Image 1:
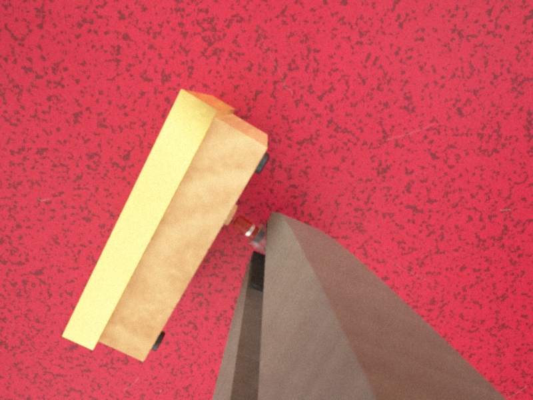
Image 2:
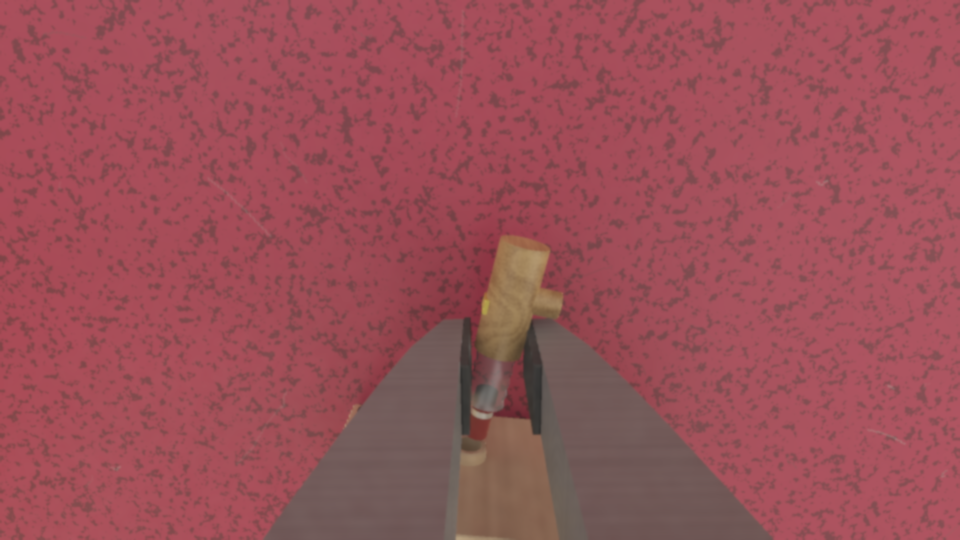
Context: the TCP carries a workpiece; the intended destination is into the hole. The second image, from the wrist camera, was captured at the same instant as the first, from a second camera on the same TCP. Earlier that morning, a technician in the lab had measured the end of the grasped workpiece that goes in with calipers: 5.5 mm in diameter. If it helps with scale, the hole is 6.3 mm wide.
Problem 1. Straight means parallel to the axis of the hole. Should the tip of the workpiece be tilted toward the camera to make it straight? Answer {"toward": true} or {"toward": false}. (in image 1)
{"toward": false}

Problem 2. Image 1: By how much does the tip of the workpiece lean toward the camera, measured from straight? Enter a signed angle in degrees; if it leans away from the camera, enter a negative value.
2°

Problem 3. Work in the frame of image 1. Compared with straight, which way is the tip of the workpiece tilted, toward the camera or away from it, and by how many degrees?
Toward the camera, 2°

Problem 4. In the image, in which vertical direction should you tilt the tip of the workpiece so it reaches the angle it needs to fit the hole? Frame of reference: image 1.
Down

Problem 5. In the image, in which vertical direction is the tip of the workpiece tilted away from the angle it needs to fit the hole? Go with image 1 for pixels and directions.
Up

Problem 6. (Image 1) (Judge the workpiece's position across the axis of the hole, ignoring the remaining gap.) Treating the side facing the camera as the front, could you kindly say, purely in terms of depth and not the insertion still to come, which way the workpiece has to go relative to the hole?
Toward the front

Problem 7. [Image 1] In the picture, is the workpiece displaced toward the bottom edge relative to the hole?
Yes
